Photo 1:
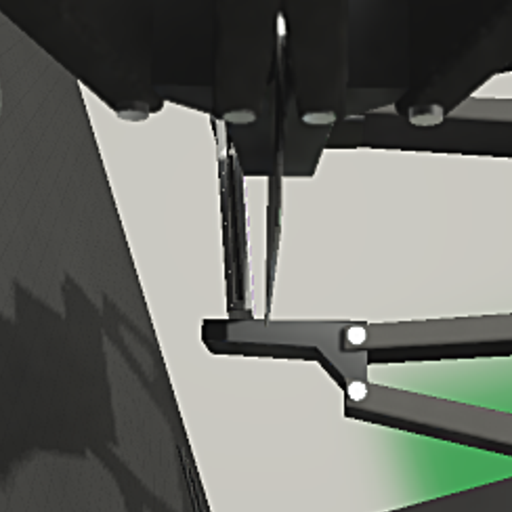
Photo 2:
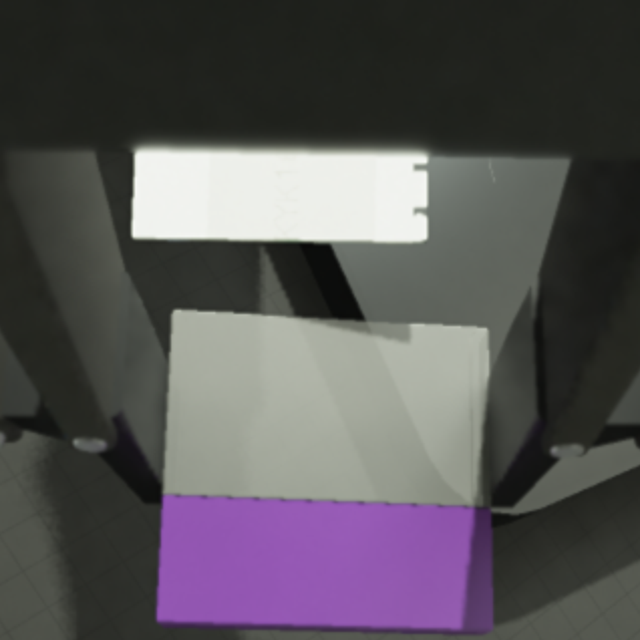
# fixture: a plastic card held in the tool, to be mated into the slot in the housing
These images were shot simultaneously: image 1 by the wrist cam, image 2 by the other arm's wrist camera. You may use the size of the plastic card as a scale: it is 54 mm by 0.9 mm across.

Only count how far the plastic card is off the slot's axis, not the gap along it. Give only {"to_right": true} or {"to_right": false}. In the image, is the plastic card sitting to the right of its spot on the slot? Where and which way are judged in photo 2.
{"to_right": false}

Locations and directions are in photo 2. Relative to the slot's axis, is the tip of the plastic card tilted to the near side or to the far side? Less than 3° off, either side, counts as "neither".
neither

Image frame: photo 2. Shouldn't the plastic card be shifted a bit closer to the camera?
No

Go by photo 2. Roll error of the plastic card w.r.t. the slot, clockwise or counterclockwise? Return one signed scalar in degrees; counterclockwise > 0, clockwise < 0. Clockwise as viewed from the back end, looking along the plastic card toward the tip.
-5.3

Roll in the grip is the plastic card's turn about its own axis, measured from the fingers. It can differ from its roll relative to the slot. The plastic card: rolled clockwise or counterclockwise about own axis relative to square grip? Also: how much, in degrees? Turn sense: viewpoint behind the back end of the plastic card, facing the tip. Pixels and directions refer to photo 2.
0.0°

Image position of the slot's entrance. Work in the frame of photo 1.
(232, 204)

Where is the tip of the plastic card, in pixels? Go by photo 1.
(268, 225)

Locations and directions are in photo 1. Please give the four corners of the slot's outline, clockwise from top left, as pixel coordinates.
(224, 117), (229, 117), (241, 298), (235, 298)

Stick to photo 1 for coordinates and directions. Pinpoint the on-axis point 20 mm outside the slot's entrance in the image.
(228, 179)

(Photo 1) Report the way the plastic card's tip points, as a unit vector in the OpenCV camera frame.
[-0.02, 0.31, 0.95]

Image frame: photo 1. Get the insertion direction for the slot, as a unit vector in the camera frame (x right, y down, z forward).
[0.01, 0.31, 0.95]

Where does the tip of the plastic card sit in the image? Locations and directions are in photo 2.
(279, 240)

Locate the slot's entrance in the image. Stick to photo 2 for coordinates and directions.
(331, 325)

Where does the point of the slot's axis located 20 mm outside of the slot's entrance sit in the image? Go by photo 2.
(332, 230)

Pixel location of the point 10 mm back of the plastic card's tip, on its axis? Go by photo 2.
(280, 190)

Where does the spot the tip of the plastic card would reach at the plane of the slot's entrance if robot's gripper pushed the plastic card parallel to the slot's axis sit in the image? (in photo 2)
(277, 301)

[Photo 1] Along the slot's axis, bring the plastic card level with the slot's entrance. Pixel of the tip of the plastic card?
(268, 238)
